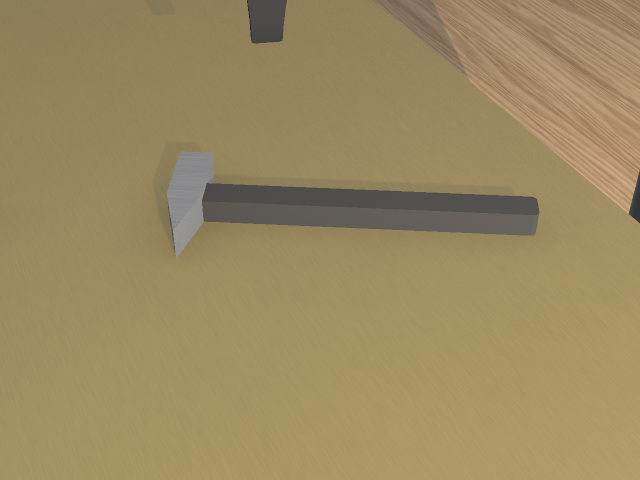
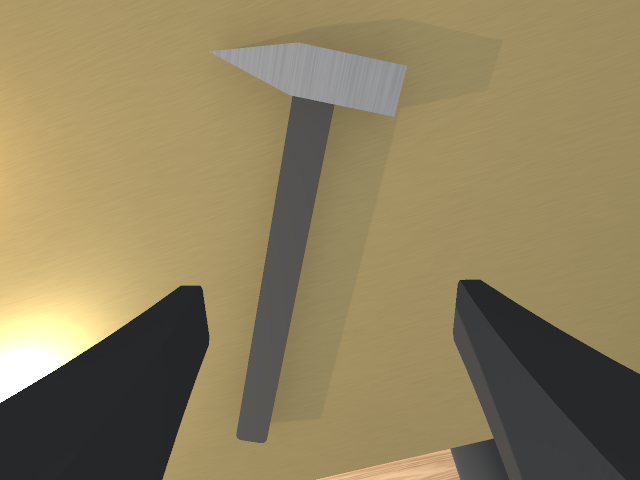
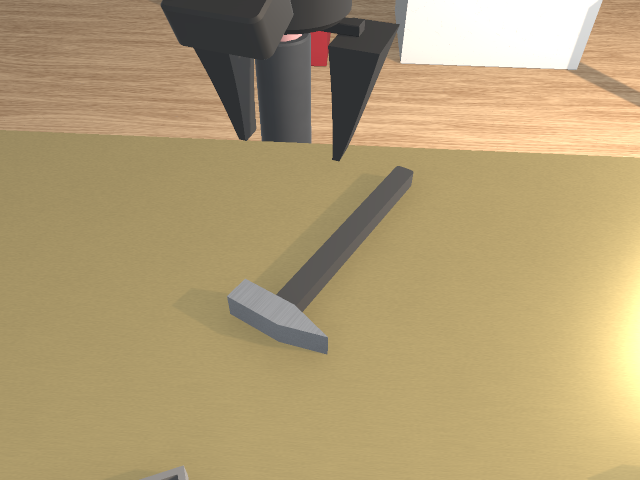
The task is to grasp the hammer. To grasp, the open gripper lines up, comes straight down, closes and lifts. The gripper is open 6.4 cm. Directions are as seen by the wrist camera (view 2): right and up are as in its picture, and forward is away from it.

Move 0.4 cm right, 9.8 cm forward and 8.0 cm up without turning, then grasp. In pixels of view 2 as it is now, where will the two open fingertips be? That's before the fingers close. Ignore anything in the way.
[267, 112] and [401, 108]

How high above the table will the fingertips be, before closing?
1.8 cm

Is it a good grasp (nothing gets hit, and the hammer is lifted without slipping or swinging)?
No.

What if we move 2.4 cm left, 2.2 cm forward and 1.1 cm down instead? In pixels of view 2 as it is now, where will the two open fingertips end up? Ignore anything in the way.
[147, 338] and [356, 334]

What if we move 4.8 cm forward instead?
[239, 291] and [415, 288]
